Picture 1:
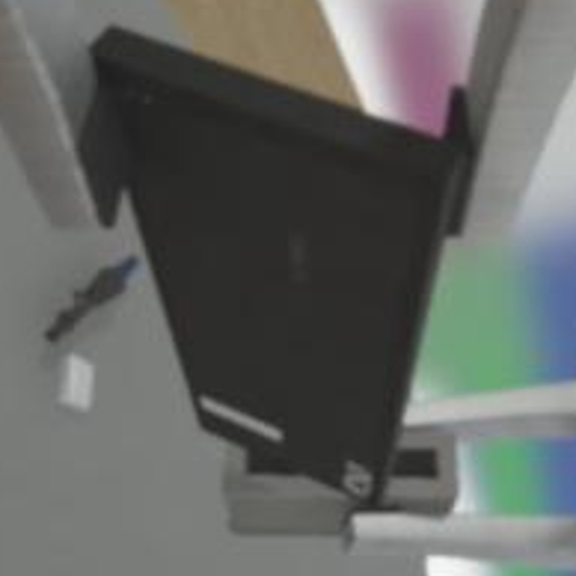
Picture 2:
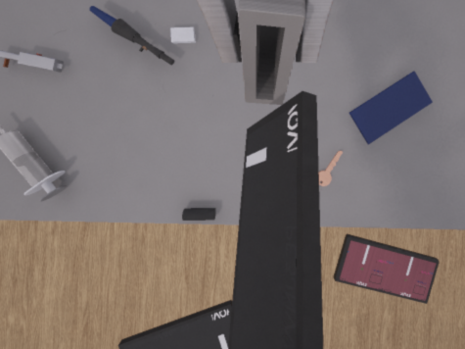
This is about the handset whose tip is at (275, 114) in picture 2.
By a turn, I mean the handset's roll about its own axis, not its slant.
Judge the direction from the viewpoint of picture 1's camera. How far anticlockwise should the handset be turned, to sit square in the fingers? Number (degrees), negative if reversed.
25
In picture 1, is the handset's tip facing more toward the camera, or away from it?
away
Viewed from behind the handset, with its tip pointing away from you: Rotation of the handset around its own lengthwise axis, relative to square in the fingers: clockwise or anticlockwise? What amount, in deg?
clockwise, 25°
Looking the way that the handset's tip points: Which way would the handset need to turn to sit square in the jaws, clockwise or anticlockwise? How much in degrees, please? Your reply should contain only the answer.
anticlockwise, 25°
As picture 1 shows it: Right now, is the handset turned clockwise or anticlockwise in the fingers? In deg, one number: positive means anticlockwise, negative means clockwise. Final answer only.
-25
